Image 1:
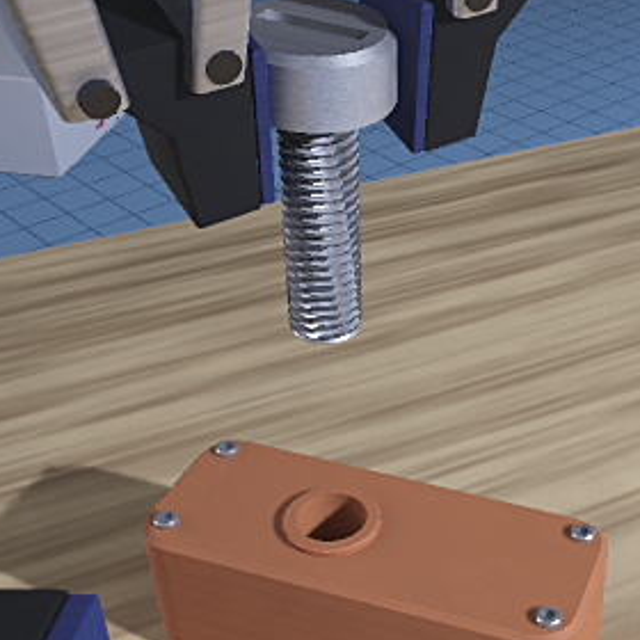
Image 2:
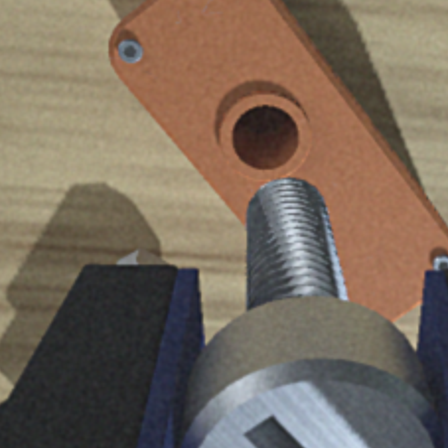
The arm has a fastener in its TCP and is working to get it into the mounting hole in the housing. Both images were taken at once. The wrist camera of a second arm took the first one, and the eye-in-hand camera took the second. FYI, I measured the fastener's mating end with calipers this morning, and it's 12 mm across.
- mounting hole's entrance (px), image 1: [331, 516]
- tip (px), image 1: [325, 324]
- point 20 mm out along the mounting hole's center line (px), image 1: [323, 432]
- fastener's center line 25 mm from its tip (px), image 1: [320, 192]
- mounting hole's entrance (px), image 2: [265, 137]
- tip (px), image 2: [287, 213]
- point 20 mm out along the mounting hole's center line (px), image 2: [268, 168]
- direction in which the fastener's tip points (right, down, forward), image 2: [-0.09, -0.35, 0.93]
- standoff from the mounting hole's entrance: 41.7 mm
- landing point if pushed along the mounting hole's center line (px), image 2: [276, 137]
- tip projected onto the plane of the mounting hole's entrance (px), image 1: [341, 512]
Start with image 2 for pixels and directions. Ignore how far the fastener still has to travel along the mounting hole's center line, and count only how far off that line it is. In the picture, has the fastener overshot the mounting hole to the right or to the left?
It has overshot to the right.
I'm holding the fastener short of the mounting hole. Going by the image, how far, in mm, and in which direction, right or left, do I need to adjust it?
2.1 mm, left
